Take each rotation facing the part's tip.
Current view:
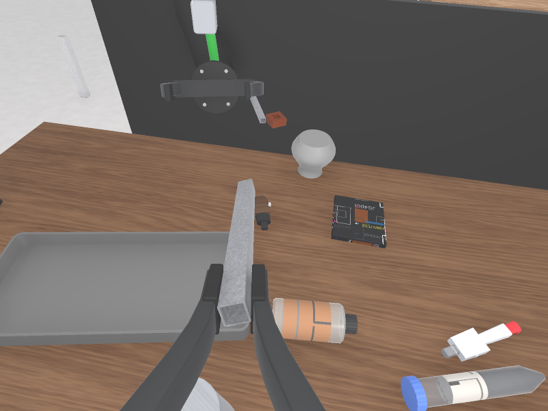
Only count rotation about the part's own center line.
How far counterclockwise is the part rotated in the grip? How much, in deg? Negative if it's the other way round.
-14
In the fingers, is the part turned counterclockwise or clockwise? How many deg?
Clockwise, 14 degrees
